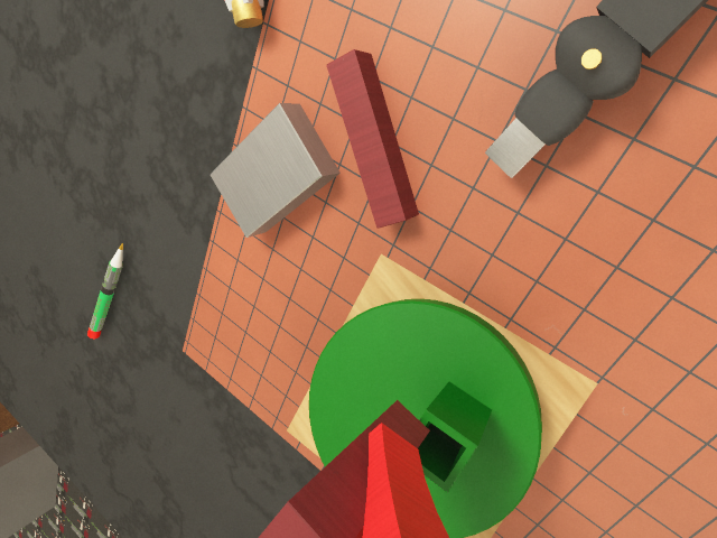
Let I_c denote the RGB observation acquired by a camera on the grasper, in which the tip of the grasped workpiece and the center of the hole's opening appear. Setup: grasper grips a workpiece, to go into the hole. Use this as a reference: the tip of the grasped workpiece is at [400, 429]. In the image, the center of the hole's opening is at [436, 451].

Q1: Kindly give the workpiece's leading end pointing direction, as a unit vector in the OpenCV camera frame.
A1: [0.38, -0.02, 0.92]

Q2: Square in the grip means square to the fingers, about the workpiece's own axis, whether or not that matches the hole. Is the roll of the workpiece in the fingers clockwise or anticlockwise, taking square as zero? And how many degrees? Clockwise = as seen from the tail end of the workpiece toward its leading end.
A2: 7° anticlockwise

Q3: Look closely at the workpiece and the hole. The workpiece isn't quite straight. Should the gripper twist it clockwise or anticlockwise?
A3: anticlockwise

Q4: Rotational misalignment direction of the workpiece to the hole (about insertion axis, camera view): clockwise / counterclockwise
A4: clockwise

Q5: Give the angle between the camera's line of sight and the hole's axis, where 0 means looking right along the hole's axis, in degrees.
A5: 26

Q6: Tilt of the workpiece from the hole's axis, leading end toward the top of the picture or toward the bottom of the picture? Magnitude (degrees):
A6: 0°

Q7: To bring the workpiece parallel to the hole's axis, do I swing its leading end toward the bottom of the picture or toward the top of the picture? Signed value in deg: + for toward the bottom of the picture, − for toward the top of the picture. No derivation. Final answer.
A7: 0

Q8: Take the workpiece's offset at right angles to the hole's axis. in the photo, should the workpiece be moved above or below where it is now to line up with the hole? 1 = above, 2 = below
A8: 2

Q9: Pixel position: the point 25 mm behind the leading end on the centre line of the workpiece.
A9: [375, 458]

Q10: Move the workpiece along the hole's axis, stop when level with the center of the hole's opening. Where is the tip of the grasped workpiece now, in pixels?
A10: [404, 425]

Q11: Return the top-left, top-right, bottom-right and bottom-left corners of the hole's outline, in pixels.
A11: [428, 421], [466, 448], [444, 482], [407, 454]

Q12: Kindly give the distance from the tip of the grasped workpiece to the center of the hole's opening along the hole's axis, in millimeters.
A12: 4.0

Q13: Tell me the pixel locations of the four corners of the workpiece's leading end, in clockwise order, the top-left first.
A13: [397, 399], [430, 430], [404, 459], [373, 428]

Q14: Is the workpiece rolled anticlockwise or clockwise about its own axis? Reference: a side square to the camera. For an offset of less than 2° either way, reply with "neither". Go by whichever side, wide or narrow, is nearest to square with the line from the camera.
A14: neither
